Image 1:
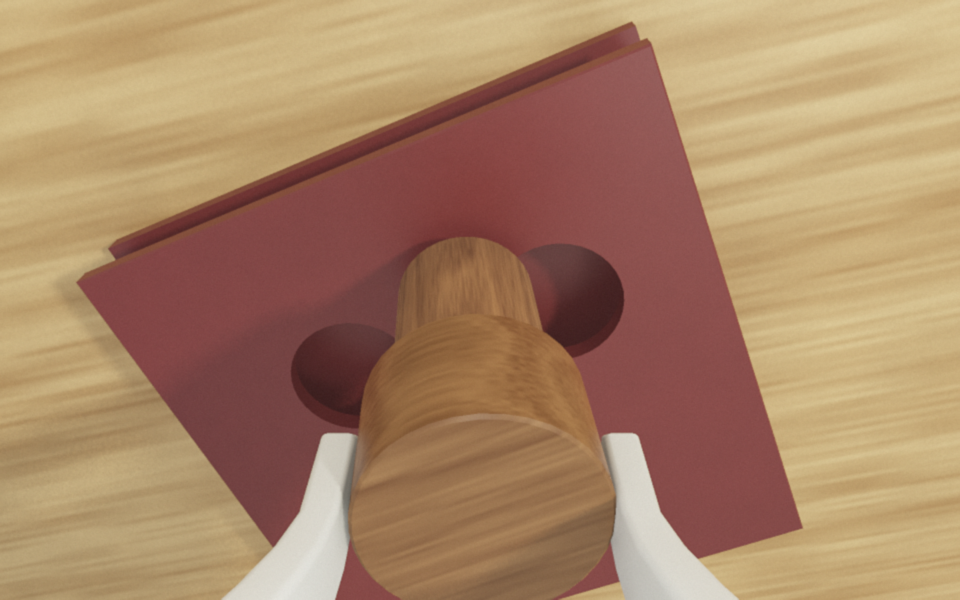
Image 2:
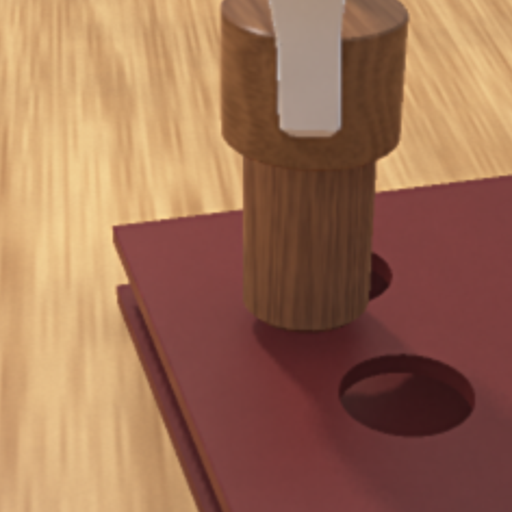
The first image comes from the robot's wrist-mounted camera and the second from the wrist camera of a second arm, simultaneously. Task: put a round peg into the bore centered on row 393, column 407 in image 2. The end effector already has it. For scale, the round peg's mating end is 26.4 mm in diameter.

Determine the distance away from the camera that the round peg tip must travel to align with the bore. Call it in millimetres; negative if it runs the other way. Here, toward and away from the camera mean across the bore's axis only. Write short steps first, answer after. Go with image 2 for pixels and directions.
Image 2: tip at (305, 304), bore at (407, 393)
Image 1: tip at (465, 294), bore at (354, 377)
Let g be the gap along the axis, d the offset away from image 2's camera, and s the offset to the right in image 2
s ≈ -21.7 mm
In image 2 it looks 17.0 mm out along the axis: 0.8 g + 0.6 d + 0.03 s = 17.0
In image 1 it looks 17.4 mm across the axis (right is positive): 0.96 d + 0.29 s = 17.4
Solving: g = 3.6 mm, d = 24.7 mm
Answer: -24.7
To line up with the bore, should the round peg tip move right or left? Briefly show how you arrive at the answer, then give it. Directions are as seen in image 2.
Tip at (305, 304), bore at (407, 393)
Gap along the axis ≈ 3.6 mm
Pushed straight in, it lands at (305, 318)
Its miss has a component of 105.7 px left
Scale that way ≈ 4.88 px/mm
Offset = 105.7 / 4.88 = 21.7 mm
Answer: Right
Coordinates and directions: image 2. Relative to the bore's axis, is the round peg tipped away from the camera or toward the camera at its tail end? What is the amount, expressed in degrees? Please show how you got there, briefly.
Tip at (305, 304)
30 mm back along its center line: (309, 174)
If it were straight, that would be at (309, 177)
The difference has a component of 3.8 px away from the camera
At about 2.4 px/mm, that's 3.8 / 2.4 = 1.6 mm
Its tail end leans asin(1.6 / 30) = 3° that way, so its tip points toward the camera
Answer: Away, 3 degrees
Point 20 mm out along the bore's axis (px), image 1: (340, 435)
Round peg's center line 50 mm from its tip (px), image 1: (478, 456)
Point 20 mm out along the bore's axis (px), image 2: (414, 309)
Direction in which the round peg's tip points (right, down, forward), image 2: [-0.06, 0.84, 0.54]
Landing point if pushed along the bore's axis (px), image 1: (465, 285)
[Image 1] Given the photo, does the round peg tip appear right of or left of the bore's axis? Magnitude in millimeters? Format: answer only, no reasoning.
Right, 20.1 mm
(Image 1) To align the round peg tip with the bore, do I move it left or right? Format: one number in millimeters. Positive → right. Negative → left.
-20.1
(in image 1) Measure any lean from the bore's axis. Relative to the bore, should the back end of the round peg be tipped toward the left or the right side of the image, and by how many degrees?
Toward the left side, 3 degrees
